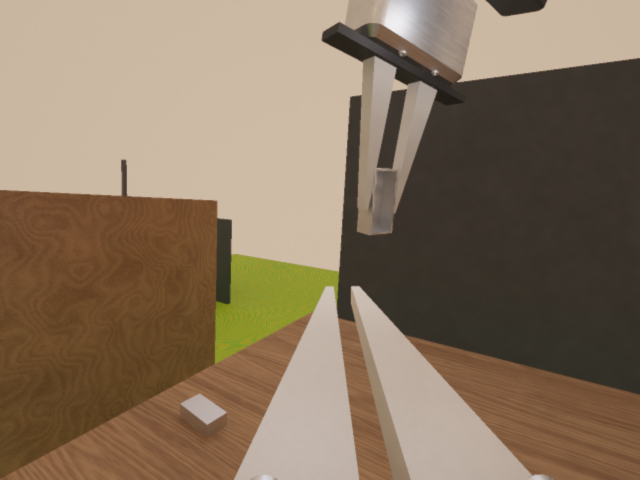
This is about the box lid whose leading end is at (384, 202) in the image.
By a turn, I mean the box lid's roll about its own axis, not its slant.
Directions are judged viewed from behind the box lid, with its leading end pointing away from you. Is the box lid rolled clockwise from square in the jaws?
Yes
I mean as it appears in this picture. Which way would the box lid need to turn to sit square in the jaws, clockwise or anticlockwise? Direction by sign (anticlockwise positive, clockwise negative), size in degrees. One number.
-8
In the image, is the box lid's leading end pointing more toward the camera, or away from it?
Toward
